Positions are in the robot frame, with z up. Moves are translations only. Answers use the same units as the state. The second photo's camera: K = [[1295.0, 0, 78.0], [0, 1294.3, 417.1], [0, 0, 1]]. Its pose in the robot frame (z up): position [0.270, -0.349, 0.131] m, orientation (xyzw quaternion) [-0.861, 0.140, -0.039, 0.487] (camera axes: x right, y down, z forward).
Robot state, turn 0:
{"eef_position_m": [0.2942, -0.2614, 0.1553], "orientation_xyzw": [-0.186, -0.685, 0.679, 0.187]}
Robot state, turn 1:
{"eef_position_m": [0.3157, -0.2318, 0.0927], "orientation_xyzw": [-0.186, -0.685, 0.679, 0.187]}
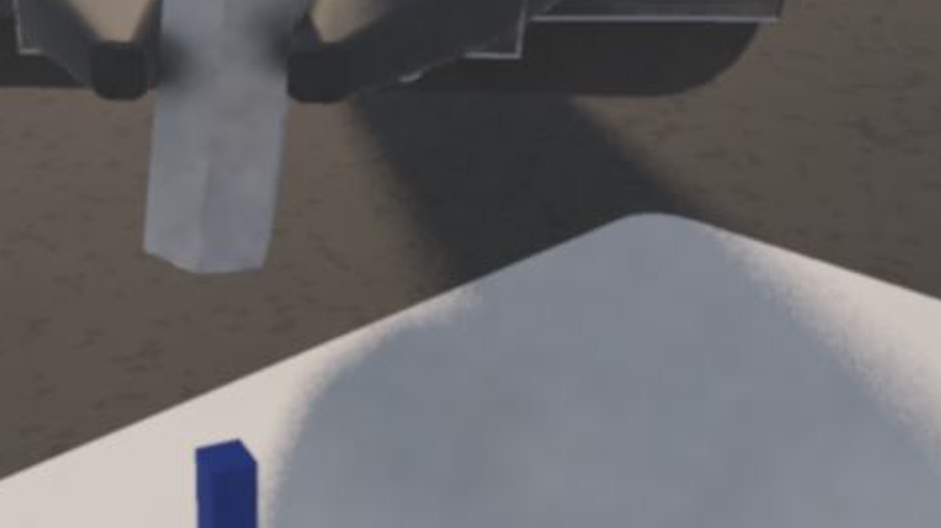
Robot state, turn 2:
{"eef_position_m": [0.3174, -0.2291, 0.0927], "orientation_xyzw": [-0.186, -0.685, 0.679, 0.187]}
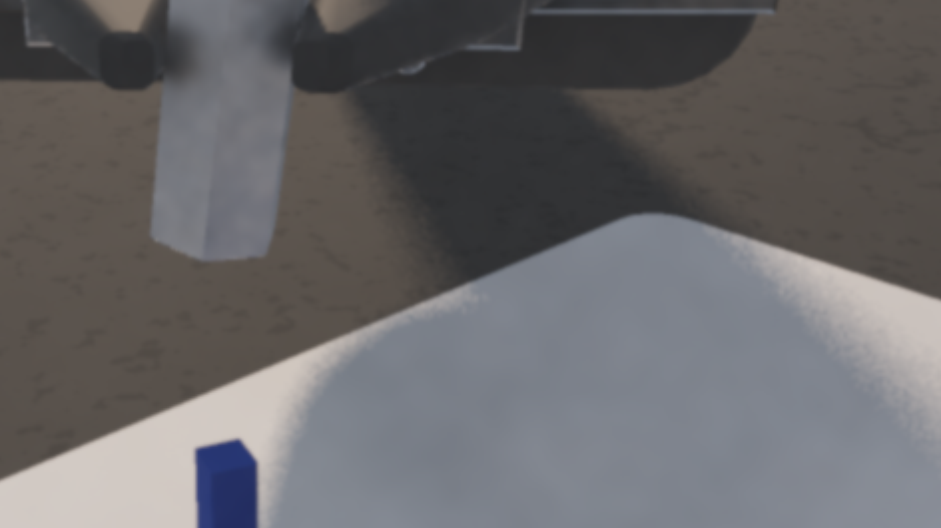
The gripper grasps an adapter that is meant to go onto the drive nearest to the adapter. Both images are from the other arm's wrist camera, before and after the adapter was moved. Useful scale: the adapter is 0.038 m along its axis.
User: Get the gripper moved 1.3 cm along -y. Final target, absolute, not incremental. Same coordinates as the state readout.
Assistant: [0.3174, -0.2421, 0.0927]

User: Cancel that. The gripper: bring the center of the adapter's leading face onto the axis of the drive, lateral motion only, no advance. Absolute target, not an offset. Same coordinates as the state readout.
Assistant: [0.3184, -0.2299, 0.0927]

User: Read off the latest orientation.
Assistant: [-0.186, -0.685, 0.679, 0.187]

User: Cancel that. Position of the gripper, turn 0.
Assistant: [0.2942, -0.2614, 0.1553]
